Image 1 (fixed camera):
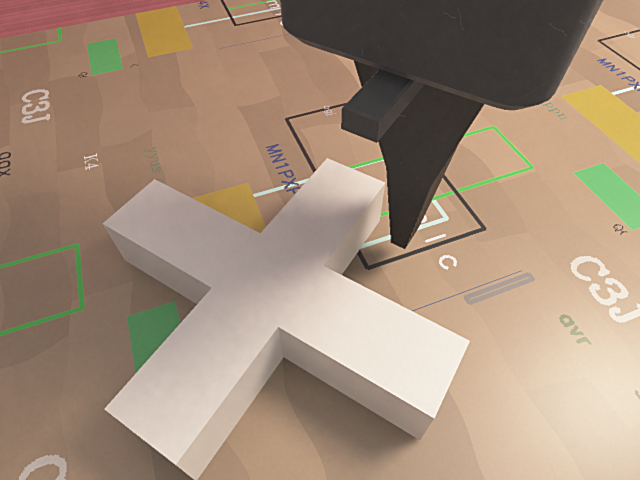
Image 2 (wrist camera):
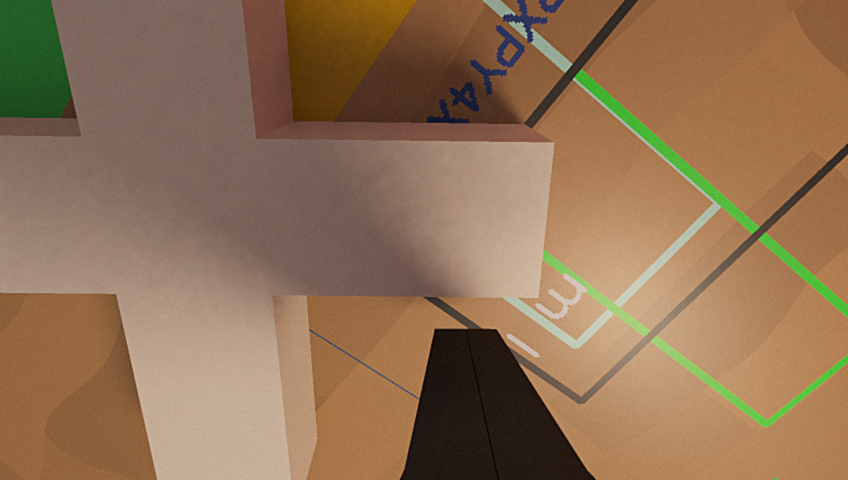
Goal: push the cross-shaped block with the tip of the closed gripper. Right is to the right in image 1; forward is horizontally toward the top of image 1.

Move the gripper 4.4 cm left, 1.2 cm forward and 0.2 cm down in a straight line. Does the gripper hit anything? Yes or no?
Yes
